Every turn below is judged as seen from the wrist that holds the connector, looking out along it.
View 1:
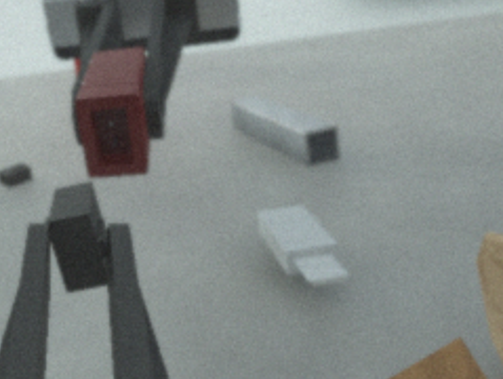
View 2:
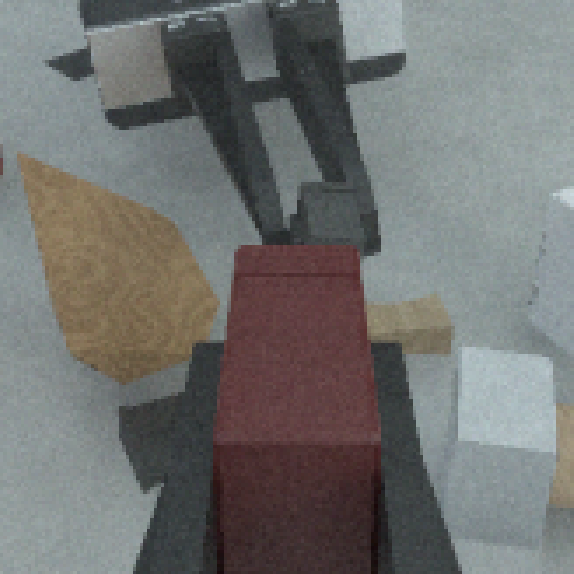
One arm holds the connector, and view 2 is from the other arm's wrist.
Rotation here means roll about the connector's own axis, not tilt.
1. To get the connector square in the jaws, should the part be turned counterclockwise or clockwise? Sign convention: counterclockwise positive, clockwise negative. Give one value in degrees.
-15
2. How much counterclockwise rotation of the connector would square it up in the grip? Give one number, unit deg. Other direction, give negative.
-15
